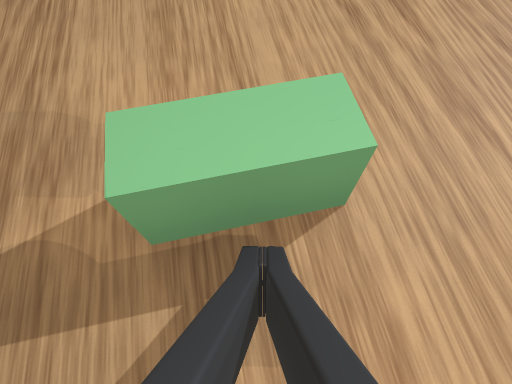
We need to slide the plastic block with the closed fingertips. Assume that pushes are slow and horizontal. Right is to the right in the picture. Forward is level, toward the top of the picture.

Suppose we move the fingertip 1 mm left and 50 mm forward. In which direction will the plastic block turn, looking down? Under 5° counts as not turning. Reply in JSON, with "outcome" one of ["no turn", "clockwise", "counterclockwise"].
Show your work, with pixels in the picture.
The push goes from [262, 269] to [260, 176].
In the picture, it goes mostly up.
The center of mass is at [240, 164]. Projected to the push's height, it's at [241, 177].
The push's line passes right of the center of mass.
Pushing up, right of the center of mass, turns it counterclockwise.
Answer: {"outcome": "counterclockwise"}
